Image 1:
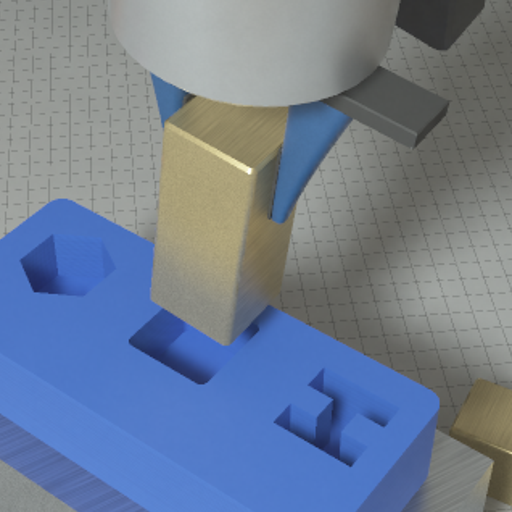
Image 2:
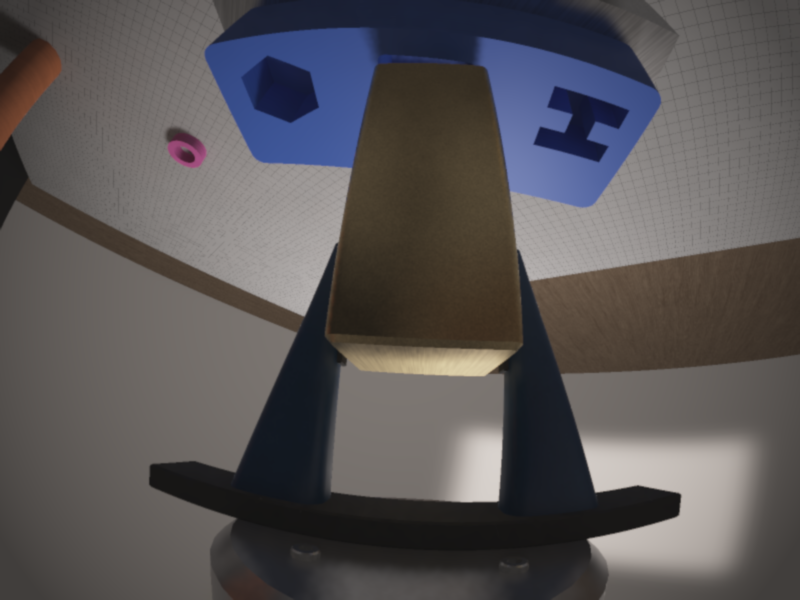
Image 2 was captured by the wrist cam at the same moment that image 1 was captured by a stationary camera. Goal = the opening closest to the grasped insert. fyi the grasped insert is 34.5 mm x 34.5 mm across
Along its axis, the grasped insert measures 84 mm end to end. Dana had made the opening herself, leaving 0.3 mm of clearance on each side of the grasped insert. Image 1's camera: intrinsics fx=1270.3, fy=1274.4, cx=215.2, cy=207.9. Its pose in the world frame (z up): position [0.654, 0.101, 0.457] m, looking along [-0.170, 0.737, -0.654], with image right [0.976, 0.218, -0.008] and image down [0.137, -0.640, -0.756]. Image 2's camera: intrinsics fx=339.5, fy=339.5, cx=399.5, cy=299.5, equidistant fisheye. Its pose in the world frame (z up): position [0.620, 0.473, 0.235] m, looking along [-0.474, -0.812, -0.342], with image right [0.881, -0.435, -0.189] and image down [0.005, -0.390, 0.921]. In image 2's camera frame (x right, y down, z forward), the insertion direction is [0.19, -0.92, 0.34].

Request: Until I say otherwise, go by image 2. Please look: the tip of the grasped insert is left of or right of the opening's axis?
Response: Right

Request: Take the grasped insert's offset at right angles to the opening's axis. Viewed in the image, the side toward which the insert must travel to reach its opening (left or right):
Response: Left

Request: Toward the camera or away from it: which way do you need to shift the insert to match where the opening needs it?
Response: Away

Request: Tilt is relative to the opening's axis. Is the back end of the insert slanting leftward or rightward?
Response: It slants rightward.

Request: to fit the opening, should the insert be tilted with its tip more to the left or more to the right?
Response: right

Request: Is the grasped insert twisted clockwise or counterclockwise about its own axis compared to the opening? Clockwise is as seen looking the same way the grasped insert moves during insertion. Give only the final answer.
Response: Counterclockwise
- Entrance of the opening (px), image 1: (194, 335)
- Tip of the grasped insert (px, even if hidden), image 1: (215, 295)
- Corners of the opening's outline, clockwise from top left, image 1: (125, 342), (186, 287), (262, 328), (202, 387)
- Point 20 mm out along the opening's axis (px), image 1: (193, 295)
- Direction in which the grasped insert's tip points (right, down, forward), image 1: [-0.09, 0.70, 0.71]
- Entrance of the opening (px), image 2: (425, 95)
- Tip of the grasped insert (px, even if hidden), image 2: (430, 104)
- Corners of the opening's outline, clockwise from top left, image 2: (377, 54), (477, 64), (465, 135), (383, 124)
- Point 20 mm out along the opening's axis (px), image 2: (417, 127)
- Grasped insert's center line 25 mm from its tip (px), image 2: (429, 154)
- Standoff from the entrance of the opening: 16 mm
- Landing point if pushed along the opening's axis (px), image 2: (436, 80)
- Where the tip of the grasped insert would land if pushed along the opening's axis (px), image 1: (215, 327)

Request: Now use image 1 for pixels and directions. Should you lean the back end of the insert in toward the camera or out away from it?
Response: away

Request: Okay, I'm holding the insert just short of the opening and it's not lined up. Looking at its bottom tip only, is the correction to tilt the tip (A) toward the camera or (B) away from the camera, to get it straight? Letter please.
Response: A
